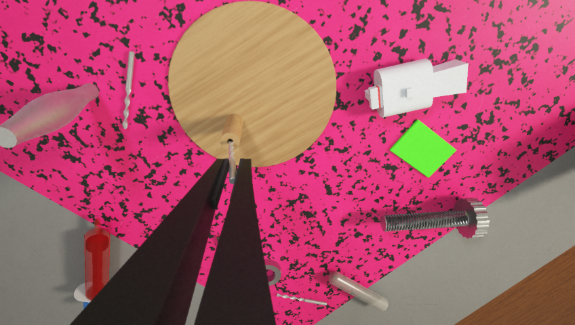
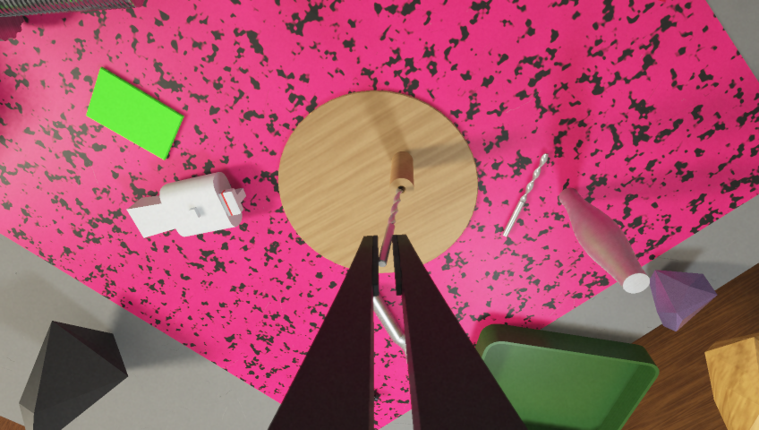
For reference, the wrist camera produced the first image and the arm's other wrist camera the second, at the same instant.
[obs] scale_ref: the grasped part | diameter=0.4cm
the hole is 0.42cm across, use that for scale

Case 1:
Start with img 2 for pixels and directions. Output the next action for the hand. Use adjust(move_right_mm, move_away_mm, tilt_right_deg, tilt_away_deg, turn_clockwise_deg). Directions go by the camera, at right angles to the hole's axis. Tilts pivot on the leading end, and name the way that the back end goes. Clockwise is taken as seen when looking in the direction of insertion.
adjust(1.1, 0.1, 6, -5, 0)
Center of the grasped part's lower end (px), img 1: (231, 142)
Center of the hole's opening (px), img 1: (230, 141)
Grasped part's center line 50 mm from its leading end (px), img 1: (232, 172)
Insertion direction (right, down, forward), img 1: [-0.07, -0.46, 0.88]
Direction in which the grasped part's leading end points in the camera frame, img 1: [-0.18, -0.38, 0.91]
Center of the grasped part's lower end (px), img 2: (399, 190)
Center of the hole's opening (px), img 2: (401, 189)
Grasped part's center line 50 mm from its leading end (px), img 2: (385, 247)
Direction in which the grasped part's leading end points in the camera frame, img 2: [0.16, -0.55, 0.82]
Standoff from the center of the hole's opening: 1.2 mm
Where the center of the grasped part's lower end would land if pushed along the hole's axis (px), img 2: (399, 189)
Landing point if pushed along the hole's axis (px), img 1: (231, 141)
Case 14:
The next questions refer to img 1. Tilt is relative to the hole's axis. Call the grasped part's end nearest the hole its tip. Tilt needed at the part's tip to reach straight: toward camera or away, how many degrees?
Toward, 6°
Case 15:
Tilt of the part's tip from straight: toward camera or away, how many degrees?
Away, 6°
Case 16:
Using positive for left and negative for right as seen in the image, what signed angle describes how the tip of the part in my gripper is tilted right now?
5°
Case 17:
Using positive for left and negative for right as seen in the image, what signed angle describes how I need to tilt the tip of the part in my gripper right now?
-5°
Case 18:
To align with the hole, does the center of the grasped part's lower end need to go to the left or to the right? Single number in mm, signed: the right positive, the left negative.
-1.0
